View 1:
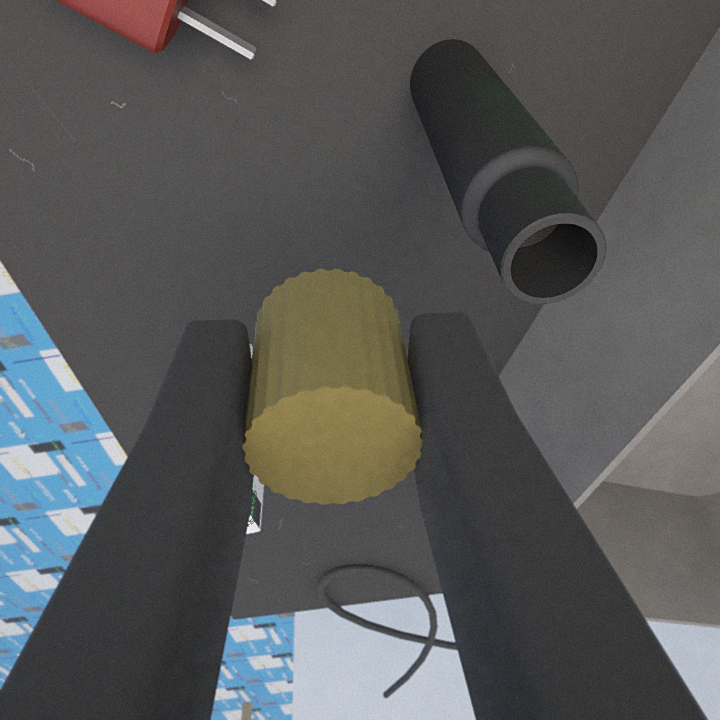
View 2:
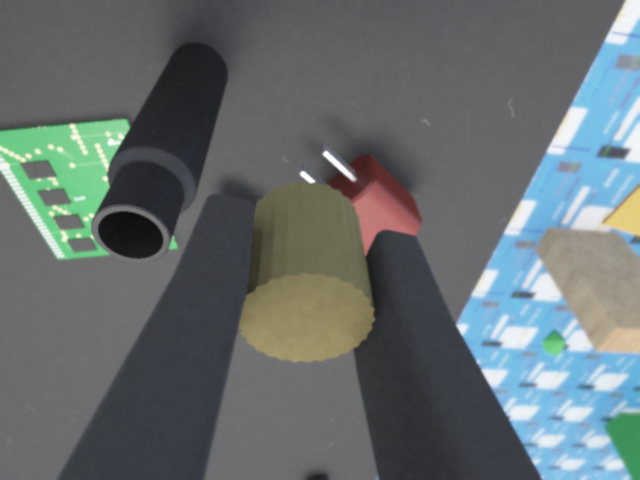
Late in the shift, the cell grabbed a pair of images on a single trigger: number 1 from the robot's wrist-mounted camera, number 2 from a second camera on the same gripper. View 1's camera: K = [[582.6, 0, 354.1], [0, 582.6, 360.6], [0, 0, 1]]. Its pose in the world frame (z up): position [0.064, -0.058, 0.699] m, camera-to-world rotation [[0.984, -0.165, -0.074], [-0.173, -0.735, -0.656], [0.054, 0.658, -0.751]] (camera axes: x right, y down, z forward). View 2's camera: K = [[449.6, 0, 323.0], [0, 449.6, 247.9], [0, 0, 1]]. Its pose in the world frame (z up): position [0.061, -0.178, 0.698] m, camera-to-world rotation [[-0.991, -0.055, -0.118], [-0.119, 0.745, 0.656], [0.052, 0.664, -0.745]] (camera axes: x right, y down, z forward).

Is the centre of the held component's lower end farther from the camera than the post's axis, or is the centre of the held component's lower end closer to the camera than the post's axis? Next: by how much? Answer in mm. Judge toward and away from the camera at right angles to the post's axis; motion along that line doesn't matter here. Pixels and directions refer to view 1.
Farther, 0.2 mm
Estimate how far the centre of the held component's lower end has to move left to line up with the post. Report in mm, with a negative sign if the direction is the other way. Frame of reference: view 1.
-37.5
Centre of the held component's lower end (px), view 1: (328, 329)
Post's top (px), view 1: (553, 262)
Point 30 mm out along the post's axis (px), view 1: (632, 397)
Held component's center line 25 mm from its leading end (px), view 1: (333, 444)
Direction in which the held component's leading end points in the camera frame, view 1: [-0.06, -0.66, 0.75]
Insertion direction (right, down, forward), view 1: [-0.05, -0.66, 0.75]
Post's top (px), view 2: (131, 236)
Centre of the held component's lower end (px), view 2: (304, 227)
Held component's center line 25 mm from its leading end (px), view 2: (306, 317)
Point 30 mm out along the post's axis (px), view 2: (82, 352)
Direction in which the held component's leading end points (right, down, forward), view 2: [-0.04, -0.66, 0.75]
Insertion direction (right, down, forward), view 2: [-0.05, -0.66, 0.75]
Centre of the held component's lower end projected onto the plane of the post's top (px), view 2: (304, 227)
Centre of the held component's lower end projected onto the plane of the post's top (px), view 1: (328, 329)
